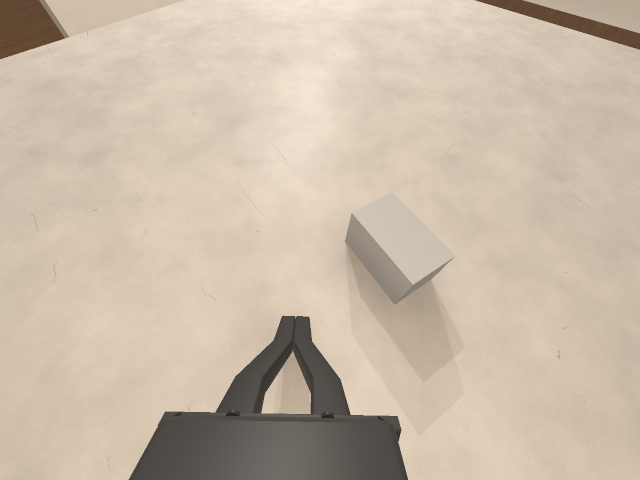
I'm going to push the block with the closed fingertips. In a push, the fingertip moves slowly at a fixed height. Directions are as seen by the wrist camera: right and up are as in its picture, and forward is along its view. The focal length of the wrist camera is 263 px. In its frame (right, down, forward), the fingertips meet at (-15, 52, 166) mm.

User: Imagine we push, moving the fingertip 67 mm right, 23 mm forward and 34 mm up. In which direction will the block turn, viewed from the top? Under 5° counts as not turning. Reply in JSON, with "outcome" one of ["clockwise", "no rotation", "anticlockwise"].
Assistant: {"outcome": "anticlockwise"}
